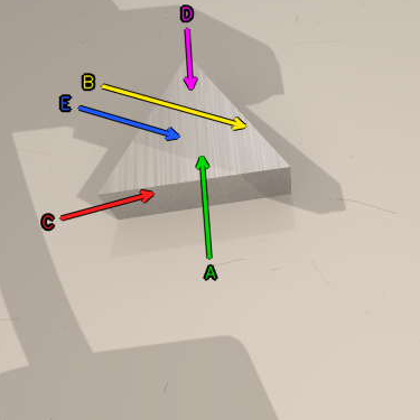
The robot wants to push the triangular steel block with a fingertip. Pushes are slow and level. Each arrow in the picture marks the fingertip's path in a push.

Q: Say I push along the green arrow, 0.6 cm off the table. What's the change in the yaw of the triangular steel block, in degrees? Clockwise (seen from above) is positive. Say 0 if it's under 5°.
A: 0
